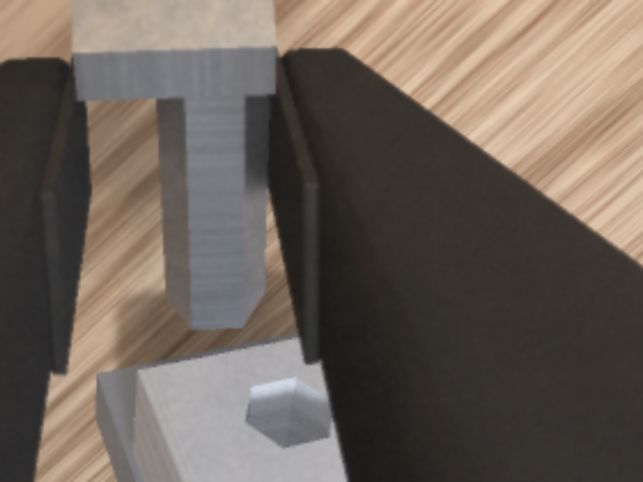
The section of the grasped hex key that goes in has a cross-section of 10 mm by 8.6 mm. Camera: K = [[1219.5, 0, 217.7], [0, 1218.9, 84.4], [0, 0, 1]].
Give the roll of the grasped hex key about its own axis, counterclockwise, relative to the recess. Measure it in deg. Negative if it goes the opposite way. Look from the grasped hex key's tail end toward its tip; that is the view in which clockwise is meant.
-17
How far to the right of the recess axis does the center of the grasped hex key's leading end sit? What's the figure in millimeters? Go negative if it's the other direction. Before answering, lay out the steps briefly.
Tip at x=215, y=299, recess at x=289, y=411
Gap along the axis ≈ 15.7 mm
Pushed straight in, it lands at x=205, y=409
Its miss has a component of 84.4 px left
Scale that way ≈ 9.29 px/mm
Offset = 84.4 / 9.29 = 9.1 mm
Final answer: -9.1
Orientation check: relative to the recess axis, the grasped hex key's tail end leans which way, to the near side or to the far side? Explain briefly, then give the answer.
If it were straight, the grasped hex key would be seen about 48° from end-on
It's seen about 41° from end-on
Its tail end leans 48 - 41 = 7° to the near side, so its tip points to the far side
Final answer: near side
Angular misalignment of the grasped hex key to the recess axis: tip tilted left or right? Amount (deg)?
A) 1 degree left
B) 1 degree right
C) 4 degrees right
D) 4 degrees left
C
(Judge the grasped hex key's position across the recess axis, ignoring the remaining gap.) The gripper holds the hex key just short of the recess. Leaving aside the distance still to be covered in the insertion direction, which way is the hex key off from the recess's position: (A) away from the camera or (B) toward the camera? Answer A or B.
B
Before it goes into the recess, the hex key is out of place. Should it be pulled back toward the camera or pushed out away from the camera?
Pushed out
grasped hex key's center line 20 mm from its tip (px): x=213, y=151
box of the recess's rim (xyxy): [245, 378, 333, 447]
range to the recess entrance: 13.7 cm
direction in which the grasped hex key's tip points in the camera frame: [0.01, 0.78, 0.62]
